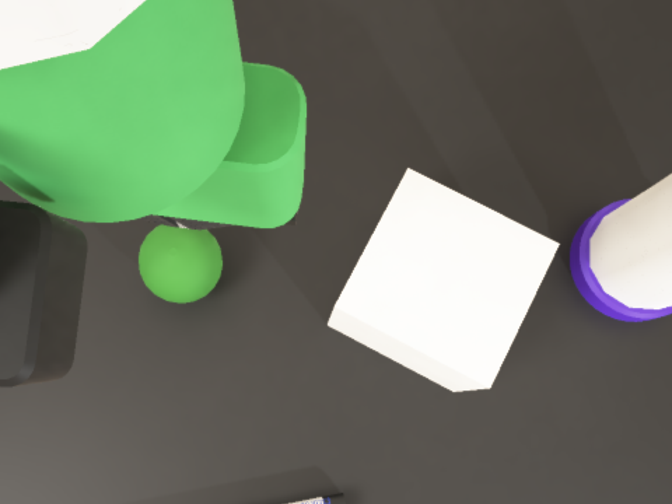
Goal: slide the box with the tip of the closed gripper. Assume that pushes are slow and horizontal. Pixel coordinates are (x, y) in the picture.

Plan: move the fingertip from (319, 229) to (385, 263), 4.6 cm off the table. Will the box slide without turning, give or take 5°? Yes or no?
Yes

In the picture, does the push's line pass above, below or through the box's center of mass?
Through it

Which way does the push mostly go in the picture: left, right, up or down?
right
